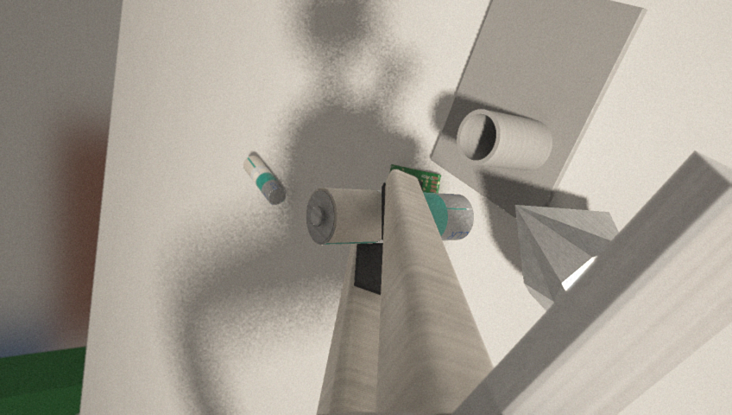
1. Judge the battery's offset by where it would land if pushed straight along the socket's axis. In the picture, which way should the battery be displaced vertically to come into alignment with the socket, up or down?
Up
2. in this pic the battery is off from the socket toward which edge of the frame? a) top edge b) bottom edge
b
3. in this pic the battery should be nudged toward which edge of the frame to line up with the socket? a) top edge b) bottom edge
a
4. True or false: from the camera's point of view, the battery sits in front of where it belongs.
True
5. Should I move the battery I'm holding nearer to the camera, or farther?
I should move it farther.
